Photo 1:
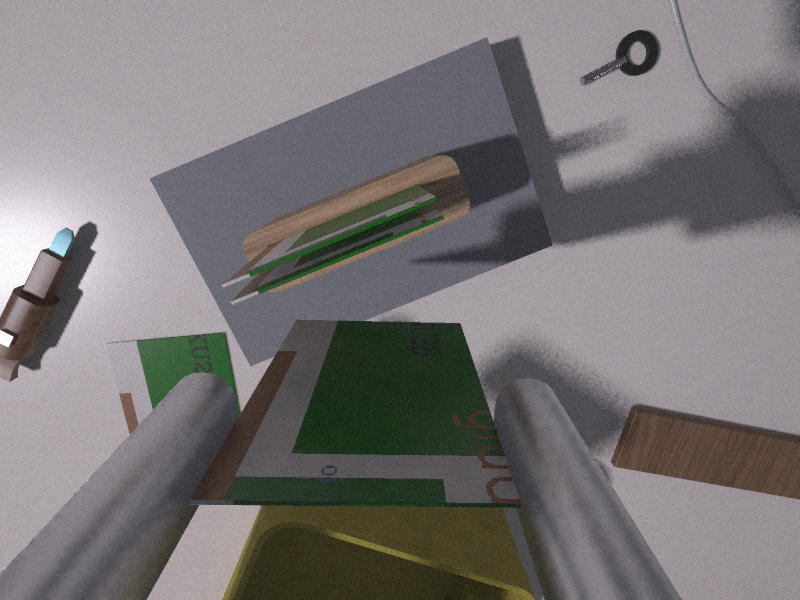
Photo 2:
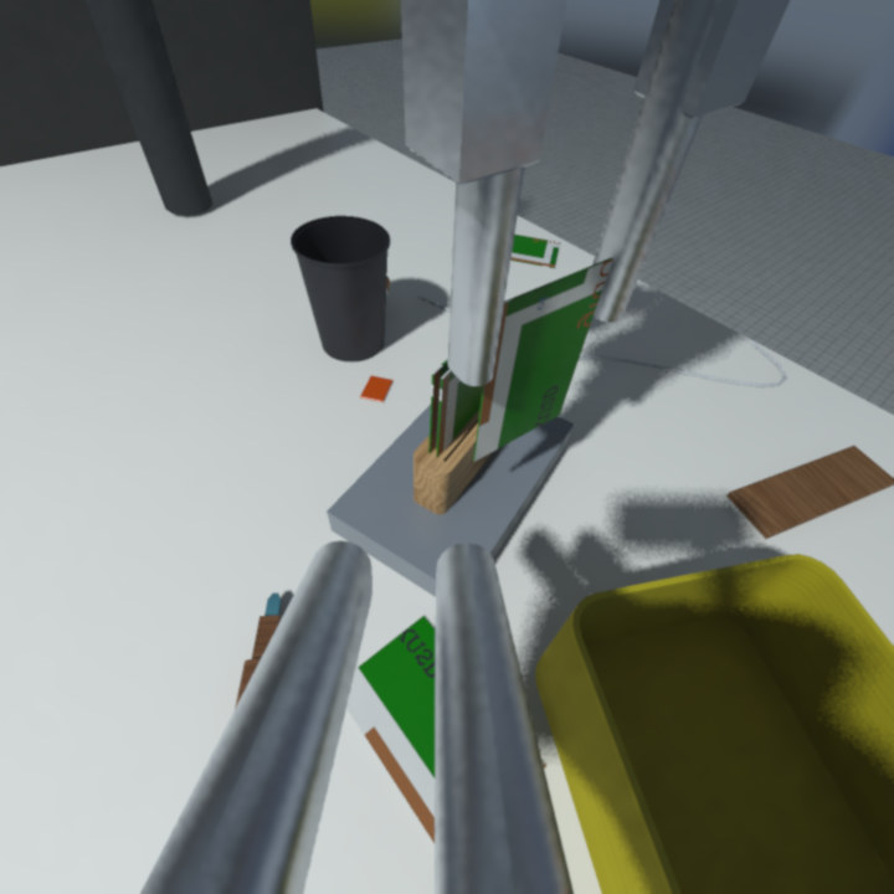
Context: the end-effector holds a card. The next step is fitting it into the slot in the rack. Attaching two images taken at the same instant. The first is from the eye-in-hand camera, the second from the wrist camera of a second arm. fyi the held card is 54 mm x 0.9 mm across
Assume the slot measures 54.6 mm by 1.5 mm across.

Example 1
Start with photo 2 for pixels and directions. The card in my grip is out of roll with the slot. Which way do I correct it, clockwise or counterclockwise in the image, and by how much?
Counterclockwise, by 23°.
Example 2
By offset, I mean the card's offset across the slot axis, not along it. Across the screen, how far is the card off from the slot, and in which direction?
23.8 mm to the right
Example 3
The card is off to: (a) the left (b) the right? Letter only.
b
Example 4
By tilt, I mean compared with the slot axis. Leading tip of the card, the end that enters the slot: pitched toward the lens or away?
Away
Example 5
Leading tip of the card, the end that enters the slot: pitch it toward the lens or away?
Toward the lens
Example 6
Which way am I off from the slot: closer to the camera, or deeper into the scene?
Closer to the camera.
